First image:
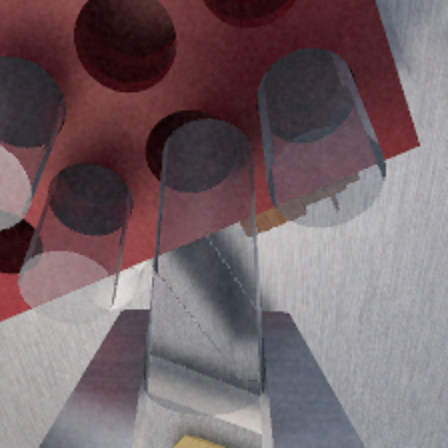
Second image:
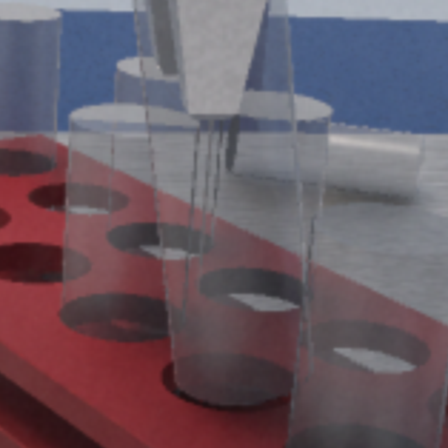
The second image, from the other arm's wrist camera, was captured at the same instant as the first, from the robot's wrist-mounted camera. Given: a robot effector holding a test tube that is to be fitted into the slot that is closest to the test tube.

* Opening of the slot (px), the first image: [190, 153]
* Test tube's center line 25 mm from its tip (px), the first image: [206, 220]
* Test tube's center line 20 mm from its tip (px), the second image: [234, 270]
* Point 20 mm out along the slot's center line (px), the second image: [240, 276]
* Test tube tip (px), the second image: [244, 376]
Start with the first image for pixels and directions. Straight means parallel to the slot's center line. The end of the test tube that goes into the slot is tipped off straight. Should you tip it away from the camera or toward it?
away
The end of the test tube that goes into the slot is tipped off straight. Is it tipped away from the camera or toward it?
toward
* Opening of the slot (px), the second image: [230, 380]
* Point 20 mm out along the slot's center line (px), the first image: [188, 193]
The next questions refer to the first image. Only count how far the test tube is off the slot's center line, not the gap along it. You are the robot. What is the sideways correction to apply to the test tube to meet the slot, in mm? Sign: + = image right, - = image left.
-4.8 mm
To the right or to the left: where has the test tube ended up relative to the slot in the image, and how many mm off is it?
To the right, 4.8 mm
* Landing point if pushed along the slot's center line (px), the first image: [207, 149]
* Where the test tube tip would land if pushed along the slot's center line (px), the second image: [243, 392]
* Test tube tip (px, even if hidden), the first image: [207, 154]
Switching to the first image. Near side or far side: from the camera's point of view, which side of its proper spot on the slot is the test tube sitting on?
Near side
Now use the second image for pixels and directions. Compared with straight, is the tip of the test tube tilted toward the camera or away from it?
The tip is tilted 2.3° away from the camera.
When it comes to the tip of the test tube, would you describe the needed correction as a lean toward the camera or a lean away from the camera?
Toward
